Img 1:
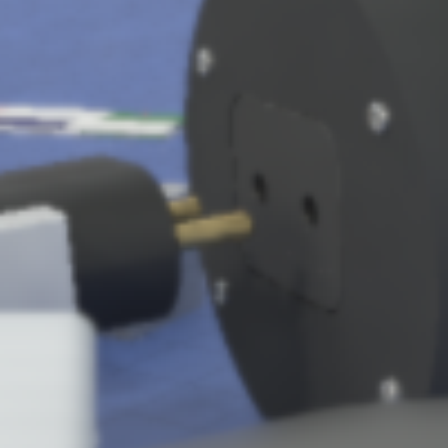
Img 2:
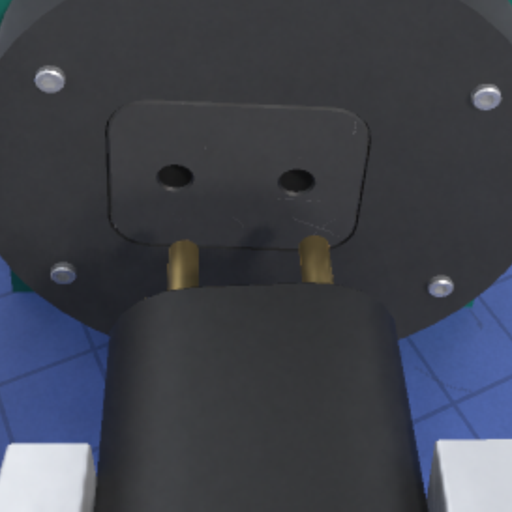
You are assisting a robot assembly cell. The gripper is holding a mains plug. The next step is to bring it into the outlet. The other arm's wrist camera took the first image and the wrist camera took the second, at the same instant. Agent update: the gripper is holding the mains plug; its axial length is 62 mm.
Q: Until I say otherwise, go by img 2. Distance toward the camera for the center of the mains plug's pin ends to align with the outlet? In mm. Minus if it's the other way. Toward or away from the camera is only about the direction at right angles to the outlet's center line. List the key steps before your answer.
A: Img 2: tip at (248, 245), outlet at (235, 180)
Img 1: tip at (221, 217), outlet at (284, 200)
Let g be the gap along the axis, d the offset away from img 2's camera, and s the offset to the right in img 2
s ≈ 2.0 mm
In img 2 it looks 9.3 mm out along the axis: 0.73 g + 0.69 d - 0.01 s = 9.3
In img 1 it looks 0.9 mm across the axis (down is positive): 0.97 d + 0.23 s = 0.9
Solving: g = 12.3 mm, d = 0.5 mm
So: +0.5
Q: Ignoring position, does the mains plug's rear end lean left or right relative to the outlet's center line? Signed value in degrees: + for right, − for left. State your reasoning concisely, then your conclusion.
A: Tip at (248, 245)
30 mm back along its center line: (257, 440)
If it were straight, that would be at (248, 440)
The difference has a component of 8.8 px right
At about 8.18 px/mm, that's 8.8 / 8.18 = 1.1 mm
Its rear end leans asin(1.1 / 30) = 2° that way, so its tip points left
So: +2
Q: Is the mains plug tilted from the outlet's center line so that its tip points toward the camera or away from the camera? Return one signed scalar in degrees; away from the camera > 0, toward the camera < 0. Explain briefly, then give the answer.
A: Tip at (248, 245)
30 mm back along its center line: (257, 440)
If it were straight, that would be at (248, 440)
The difference has a component of 0.6 px away from the camera
At about 4.61 px/mm, that's 0.6 / 4.61 = 0.1 mm
Its rear end leans asin(0.1 / 30) = 0° that way
So: 0
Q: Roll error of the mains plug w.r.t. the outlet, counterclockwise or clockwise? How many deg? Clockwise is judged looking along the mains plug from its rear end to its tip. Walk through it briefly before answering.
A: Across its tip, its midline runs from (169, 248) to (327, 242)
Matched to the outlet, that would run from (169, 244) to (327, 245)
So it's rolled about 4° counterclockwise
So: Counterclockwise, 4°
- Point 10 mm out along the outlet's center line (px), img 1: (229, 209)
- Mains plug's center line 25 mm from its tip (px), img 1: (80, 244)
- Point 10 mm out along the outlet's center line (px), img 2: (235, 230)
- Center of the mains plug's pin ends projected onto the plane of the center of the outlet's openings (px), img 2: (248, 182)
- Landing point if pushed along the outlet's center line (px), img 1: (289, 205)
